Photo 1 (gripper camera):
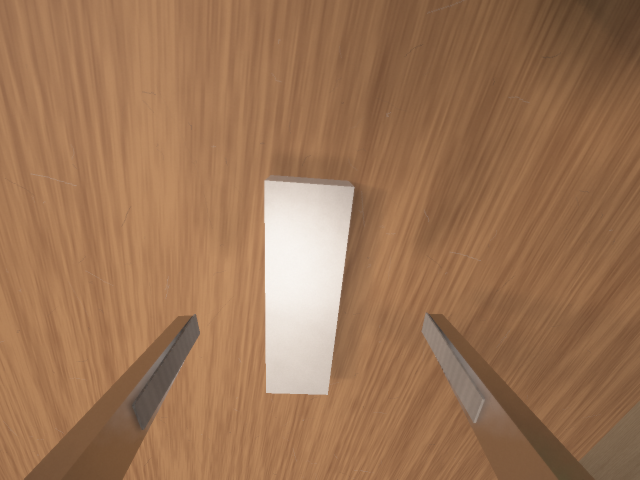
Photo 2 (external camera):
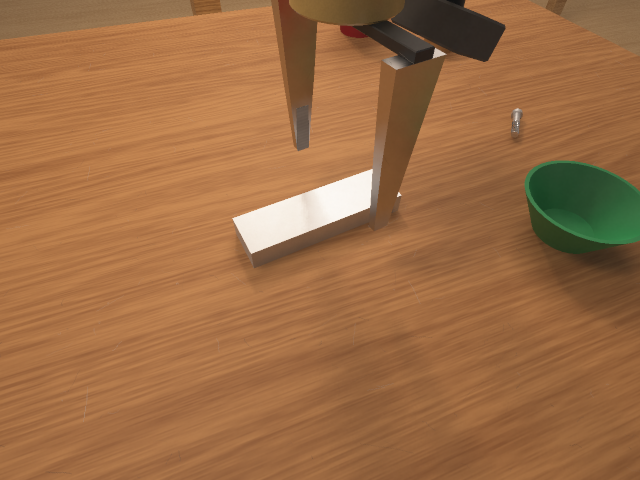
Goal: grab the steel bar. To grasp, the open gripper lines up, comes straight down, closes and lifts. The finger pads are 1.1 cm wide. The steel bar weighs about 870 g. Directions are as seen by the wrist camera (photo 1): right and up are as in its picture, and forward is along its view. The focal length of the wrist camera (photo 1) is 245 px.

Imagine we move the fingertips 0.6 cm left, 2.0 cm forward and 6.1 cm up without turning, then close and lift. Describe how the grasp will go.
It swings in the fingers, since they grip too far from its center of mass.

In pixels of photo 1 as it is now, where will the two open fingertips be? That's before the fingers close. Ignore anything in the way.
[206, 196] and [398, 198]
